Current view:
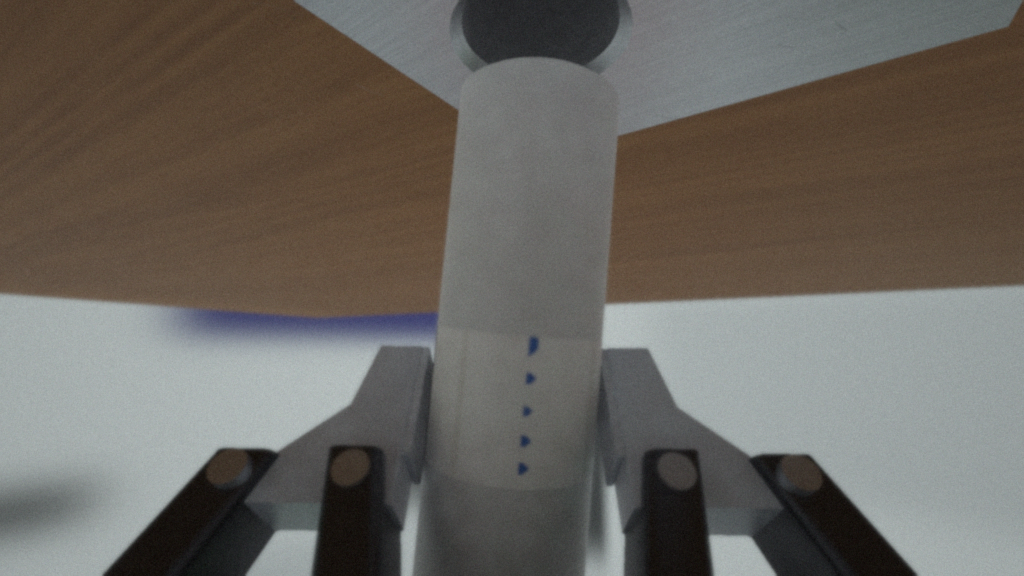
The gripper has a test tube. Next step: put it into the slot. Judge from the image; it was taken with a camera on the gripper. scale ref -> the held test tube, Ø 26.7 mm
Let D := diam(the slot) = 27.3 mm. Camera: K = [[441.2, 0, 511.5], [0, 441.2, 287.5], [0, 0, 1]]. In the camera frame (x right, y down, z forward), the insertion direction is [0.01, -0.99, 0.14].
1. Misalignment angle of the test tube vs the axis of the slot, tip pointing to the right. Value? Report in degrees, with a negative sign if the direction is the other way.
5
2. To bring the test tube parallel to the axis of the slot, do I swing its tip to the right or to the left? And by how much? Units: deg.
5° left
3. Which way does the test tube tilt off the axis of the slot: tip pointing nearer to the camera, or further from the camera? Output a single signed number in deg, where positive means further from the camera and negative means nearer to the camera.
-3
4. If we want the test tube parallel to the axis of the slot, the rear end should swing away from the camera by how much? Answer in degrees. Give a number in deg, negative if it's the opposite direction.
-3
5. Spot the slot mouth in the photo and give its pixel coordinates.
(539, 39)
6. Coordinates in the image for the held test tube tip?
(539, 99)
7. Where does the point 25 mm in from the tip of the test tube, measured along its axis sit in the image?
(527, 244)
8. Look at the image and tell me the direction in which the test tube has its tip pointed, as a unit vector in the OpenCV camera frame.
[0.09, -0.99, 0.07]
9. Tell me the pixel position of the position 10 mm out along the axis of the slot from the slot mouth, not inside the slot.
(539, 92)
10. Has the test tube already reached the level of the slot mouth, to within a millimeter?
No
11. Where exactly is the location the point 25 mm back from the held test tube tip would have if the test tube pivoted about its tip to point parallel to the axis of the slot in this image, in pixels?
(539, 242)
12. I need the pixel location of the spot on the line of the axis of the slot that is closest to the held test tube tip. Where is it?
(539, 99)
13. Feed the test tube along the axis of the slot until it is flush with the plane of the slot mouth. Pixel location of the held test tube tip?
(539, 38)
